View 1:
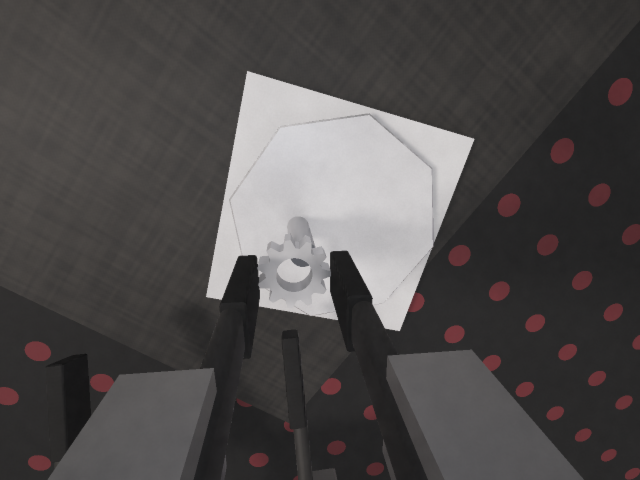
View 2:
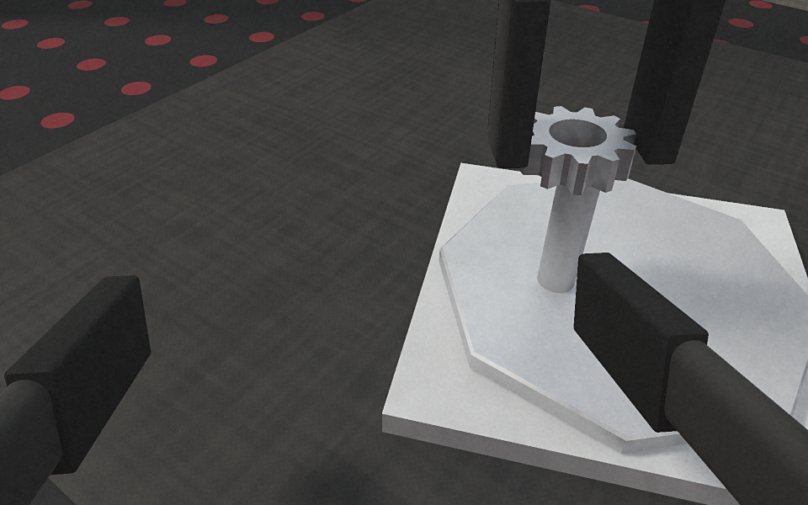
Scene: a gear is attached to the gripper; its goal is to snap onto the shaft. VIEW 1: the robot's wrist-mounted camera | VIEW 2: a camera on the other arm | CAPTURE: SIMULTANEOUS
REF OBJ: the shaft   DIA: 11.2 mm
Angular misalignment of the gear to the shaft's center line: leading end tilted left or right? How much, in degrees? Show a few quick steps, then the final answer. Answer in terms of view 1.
Leading end at (293, 266)
10 mm back along its center line: (294, 276)
If it were straight, that would be at (294, 277)
The difference has a component of 0.4 px left
At about 2.71 px/mm, that's 0.4 / 2.71 = 0.1 mm
Its rear end leans asin(0.1 / 10) = 1° that way, so its leading end points right
Answer: Right, 1°
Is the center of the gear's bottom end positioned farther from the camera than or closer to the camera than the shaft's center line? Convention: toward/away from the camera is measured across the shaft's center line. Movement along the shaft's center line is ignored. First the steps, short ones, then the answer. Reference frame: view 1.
View 1: leading end at (293, 266), shaft at (303, 254)
View 2: leading end at (571, 163), shaft at (582, 171)
Let g be the gap along the axis, d the offset away from view 1's camera, and s the offset to the right in view 1
s ≈ -4.7 mm
In view 1 it looks 4.1 mm out along the axis: 0.37 g + 0.93 d + 0.04 s = 4.1
In view 2 it looks 1.4 mm out along the axis: 0.84 g - 0.48 d + 0.25 s = 1.4
Solving: g = 4.6 mm, d = 2.8 mm
Answer: Farther
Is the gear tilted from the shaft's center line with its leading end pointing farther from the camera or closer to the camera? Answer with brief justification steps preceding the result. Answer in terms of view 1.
Leading end at (293, 266)
10 mm back along its center line: (294, 276)
If it were straight, that would be at (294, 277)
The difference has a component of 0.8 px closer to the camera
At about 2.45 px/mm, that's 0.8 / 2.45 = 0.3 mm
Its rear end leans asin(0.3 / 10) = 2° that way, so its leading end points farther from the camera
Answer: Farther
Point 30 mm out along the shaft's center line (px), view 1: (310, 287)
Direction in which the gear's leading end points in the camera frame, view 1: [-0.08, -0.31, 0.95]
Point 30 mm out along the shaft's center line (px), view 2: (608, 61)
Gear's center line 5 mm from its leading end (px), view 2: (575, 145)
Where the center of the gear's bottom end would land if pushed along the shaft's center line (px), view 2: (568, 178)
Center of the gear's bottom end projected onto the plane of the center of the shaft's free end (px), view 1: (293, 262)
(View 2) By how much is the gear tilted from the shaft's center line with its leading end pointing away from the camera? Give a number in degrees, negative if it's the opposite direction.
-1
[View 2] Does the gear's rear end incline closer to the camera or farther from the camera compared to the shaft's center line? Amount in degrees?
Farther, 1°
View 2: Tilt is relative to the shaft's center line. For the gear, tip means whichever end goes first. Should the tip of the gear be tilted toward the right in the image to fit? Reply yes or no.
no
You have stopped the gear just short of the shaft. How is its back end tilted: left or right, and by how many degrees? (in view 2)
Left, 2°
